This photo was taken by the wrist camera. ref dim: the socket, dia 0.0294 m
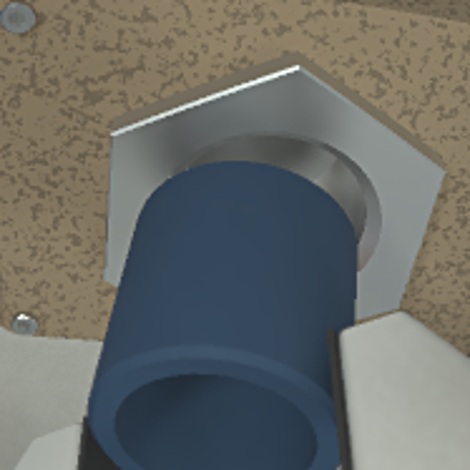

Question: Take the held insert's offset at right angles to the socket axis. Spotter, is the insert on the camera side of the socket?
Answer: Yes

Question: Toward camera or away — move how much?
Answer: 7.3 mm away from the camera.

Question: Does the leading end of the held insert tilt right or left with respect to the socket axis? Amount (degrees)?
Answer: right, 7°

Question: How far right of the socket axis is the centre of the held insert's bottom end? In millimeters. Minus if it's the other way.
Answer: -3.1

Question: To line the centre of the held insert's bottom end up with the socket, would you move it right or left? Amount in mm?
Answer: right, 3.1 mm

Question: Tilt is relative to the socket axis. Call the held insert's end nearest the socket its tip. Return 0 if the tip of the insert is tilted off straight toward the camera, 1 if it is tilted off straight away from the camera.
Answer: 0

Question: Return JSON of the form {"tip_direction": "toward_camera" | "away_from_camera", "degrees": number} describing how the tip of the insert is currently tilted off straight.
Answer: {"tip_direction": "toward_camera", "degrees": 3}
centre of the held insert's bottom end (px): [245, 249]
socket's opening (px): [267, 227]
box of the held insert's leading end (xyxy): [135, 161, 357, 324]
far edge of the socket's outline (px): [269, 300]
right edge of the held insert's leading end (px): [357, 256]
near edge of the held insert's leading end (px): [240, 160]
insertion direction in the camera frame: [0.01, -0.80, 0.60]
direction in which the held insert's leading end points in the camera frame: [0.13, -0.82, 0.55]
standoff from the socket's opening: 13.6 mm
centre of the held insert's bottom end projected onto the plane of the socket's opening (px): [244, 187]
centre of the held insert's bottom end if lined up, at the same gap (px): [270, 289]
